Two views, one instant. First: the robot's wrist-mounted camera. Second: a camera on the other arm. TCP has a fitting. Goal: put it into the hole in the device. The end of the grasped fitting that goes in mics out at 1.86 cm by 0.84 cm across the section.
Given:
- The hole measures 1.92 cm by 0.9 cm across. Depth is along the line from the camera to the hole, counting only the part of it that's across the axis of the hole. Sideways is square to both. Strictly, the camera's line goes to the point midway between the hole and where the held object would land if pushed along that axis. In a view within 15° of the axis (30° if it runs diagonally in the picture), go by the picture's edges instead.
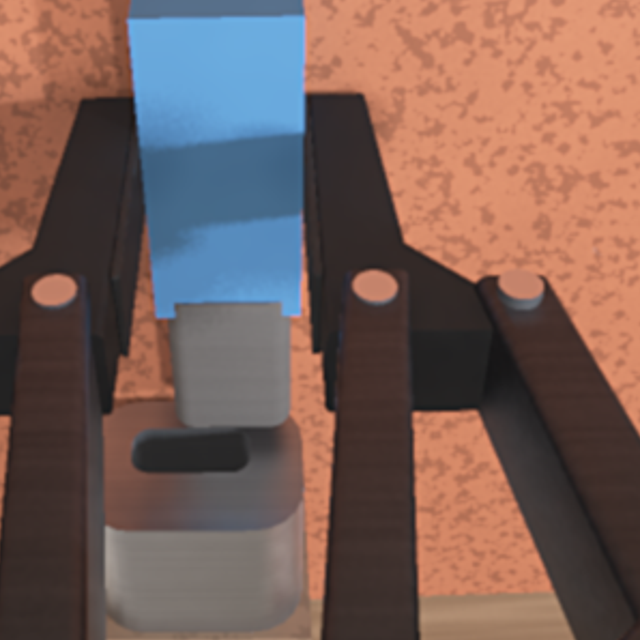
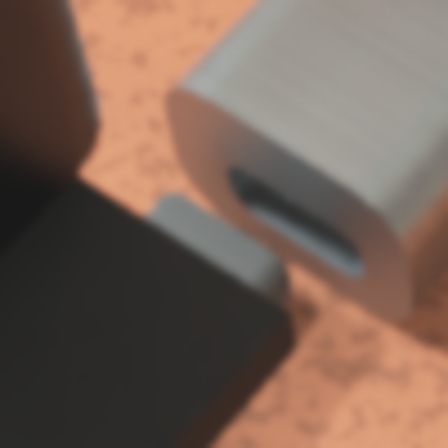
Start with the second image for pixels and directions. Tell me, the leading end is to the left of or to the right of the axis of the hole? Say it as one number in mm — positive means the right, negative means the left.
-3.9

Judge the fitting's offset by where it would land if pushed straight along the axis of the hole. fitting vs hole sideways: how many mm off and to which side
3.9 mm, left

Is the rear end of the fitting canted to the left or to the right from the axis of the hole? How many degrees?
0°

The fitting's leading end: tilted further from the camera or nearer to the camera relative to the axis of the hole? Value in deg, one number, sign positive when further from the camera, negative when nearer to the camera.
0

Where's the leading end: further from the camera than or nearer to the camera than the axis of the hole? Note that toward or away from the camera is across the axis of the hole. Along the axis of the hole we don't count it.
further

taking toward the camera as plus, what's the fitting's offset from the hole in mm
-7.8 mm

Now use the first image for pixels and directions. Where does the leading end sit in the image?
(233, 407)

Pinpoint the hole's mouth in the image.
(191, 450)

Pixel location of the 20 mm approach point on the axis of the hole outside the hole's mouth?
(185, 364)

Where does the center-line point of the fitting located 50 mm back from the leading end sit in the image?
(223, 161)

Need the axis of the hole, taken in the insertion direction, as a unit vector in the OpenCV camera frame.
[0.02, 0.80, 0.60]

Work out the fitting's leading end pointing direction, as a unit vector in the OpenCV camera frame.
[0.02, 0.80, 0.60]

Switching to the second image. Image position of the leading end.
(230, 240)

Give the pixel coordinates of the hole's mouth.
(294, 222)

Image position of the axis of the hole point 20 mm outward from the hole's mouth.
(181, 347)

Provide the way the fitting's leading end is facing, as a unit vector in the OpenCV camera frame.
[0.58, -0.73, 0.37]

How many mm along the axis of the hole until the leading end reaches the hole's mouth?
3.9 mm

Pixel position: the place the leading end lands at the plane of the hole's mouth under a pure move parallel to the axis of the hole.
(252, 217)

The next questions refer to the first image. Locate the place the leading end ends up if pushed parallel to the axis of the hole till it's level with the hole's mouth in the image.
(233, 422)

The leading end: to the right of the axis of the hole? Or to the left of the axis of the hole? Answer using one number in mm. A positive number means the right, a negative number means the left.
7.2

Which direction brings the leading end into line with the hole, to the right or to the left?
left
